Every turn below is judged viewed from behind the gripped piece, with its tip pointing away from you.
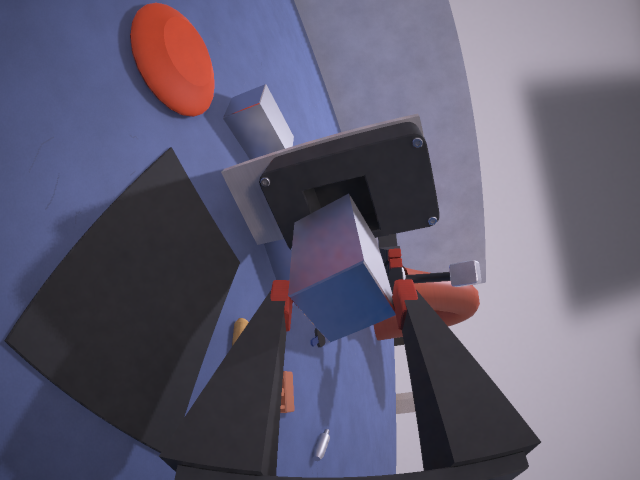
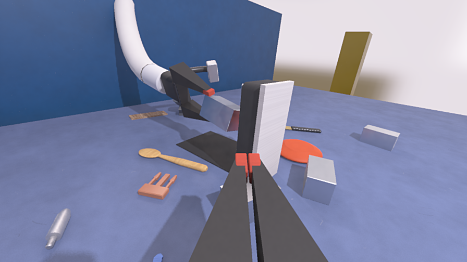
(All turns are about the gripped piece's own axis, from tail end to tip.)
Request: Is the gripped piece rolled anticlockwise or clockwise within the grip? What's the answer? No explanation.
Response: anticlockwise

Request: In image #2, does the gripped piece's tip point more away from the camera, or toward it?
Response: toward

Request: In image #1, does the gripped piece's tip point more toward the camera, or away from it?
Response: away
